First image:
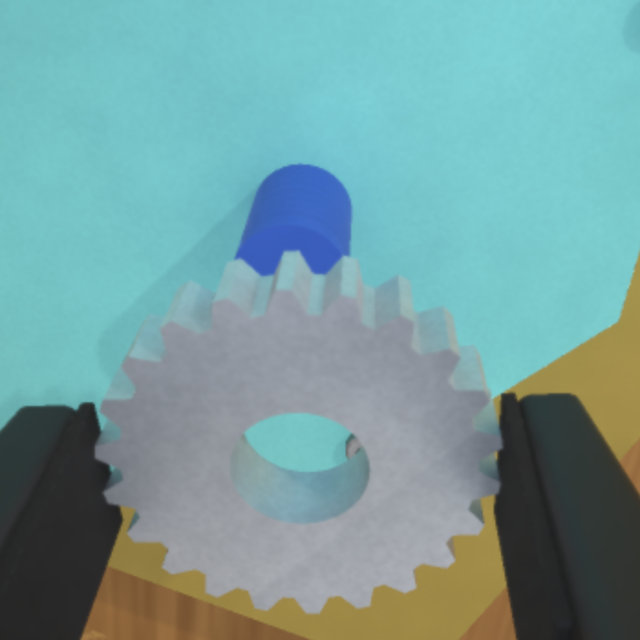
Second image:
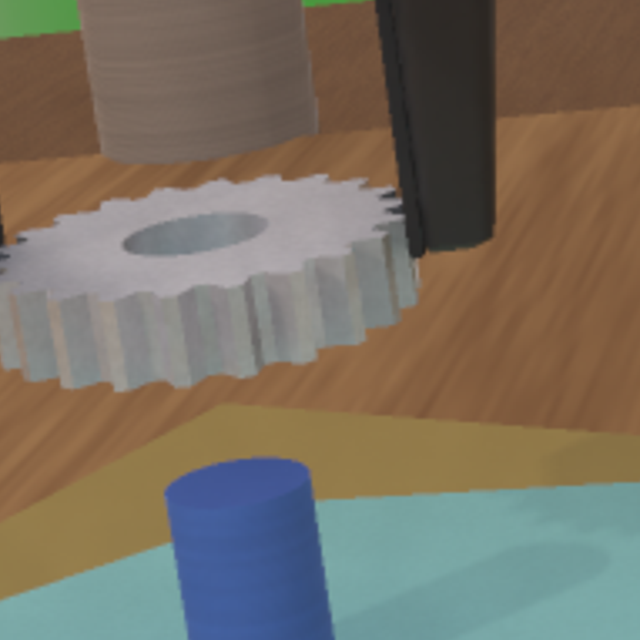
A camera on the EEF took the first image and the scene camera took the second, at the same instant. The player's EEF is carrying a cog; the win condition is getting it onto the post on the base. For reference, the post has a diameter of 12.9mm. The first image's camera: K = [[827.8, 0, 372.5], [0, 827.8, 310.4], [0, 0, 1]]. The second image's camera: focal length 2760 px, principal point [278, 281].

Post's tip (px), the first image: [290, 278]
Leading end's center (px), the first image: [305, 421]
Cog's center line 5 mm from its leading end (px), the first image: [302, 451]
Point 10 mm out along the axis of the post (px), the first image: [281, 324]
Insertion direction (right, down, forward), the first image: [0.00, -0.50, 0.87]
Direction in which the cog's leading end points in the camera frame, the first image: [0.00, -0.47, 0.88]
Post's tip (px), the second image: [237, 482]
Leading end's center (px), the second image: [208, 318]
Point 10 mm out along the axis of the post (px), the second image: [220, 374]
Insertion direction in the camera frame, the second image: [0.14, 0.96, 0.25]
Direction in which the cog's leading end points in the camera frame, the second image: [0.15, 0.95, 0.27]
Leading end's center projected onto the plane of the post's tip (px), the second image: [228, 447]
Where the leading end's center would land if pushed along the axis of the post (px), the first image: [313, 356]
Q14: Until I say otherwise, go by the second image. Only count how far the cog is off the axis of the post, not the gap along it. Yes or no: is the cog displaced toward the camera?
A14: No
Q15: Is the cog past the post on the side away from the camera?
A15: Yes
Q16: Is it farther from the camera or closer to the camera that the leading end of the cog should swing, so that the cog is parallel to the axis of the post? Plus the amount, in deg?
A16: 1° closer
